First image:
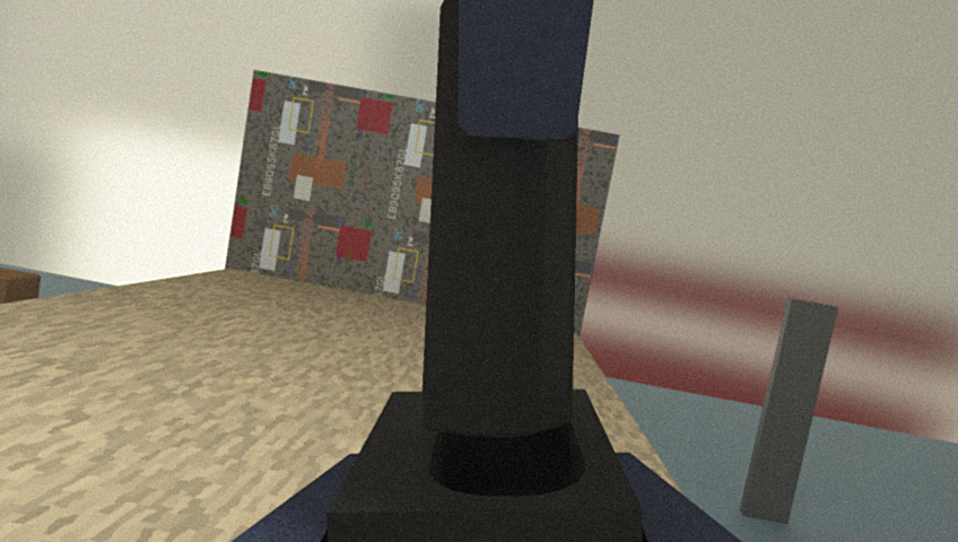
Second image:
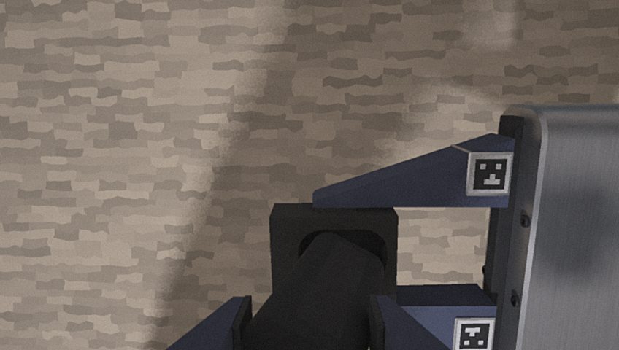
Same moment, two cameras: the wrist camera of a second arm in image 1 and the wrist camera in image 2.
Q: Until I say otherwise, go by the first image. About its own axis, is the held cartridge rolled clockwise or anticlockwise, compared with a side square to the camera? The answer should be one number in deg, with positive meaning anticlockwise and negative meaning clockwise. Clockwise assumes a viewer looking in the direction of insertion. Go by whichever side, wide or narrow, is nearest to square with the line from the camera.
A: -24
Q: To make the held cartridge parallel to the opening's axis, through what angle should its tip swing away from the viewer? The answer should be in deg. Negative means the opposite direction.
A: +13
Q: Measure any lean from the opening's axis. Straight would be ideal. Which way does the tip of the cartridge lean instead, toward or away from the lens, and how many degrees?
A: Toward the lens, 13°
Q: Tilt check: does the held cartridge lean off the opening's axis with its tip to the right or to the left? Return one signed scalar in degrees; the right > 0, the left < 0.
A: -3
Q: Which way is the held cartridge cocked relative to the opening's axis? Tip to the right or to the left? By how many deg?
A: Left, 3 degrees
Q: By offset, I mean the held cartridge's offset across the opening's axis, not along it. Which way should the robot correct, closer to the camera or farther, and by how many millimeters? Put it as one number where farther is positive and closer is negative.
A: +1 mm
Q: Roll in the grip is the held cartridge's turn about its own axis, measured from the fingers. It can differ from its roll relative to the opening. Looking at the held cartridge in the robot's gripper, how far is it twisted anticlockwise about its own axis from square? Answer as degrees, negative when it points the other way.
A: -25
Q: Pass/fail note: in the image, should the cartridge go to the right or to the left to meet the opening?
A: To the right
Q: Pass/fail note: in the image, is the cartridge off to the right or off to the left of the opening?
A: Off to the left
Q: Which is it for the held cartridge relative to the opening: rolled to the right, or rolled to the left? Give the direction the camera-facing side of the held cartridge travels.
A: Left
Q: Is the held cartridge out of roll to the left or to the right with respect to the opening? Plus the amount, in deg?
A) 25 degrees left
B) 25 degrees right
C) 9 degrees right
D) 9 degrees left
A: A
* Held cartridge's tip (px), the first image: (500, 424)
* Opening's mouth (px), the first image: (505, 443)
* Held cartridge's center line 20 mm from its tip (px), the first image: (505, 295)
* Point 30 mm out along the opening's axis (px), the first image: (502, 253)
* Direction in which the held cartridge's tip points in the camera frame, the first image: [-0.04, 0.99, -0.11]
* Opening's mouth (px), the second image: (342, 257)
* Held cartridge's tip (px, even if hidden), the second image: (345, 262)
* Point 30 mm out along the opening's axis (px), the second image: (347, 296)
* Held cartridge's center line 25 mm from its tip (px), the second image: (331, 291)
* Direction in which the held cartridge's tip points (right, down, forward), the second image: [0.26, -0.17, 0.95]
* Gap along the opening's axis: 4 mm
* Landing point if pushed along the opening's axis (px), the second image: (344, 258)
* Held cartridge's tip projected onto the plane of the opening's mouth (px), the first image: (501, 446)
